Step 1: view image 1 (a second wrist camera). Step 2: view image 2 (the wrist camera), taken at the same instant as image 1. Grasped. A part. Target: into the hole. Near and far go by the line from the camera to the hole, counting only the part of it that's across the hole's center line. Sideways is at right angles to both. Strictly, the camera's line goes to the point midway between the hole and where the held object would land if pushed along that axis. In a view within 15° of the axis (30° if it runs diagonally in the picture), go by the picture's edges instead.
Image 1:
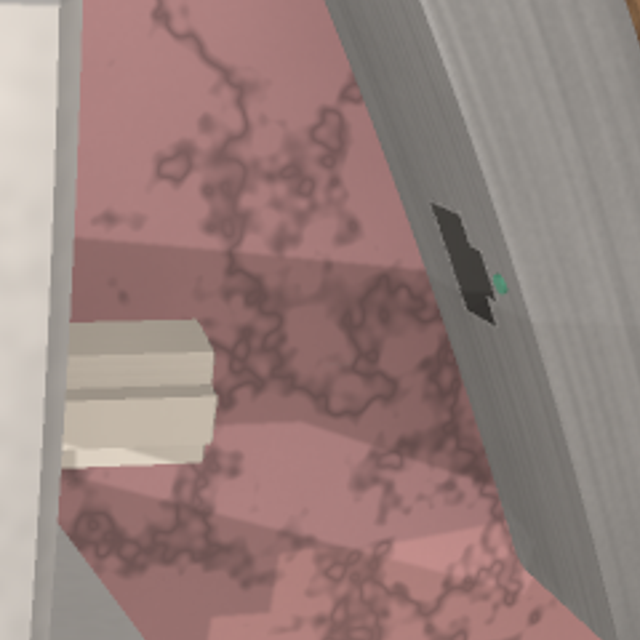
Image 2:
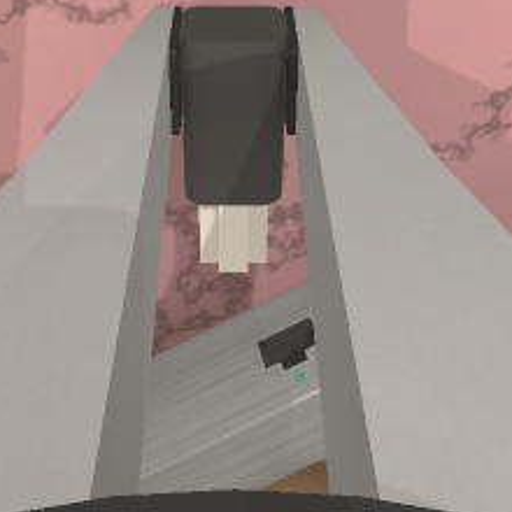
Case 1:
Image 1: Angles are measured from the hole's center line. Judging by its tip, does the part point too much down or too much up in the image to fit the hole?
down

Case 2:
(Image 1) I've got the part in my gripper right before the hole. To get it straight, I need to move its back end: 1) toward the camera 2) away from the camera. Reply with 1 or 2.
2

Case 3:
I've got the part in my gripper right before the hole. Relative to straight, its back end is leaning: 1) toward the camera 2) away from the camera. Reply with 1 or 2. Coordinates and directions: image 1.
1

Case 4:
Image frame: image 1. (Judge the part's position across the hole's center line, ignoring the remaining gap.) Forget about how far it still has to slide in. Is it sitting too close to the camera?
Yes

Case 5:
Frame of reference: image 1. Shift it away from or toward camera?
Away
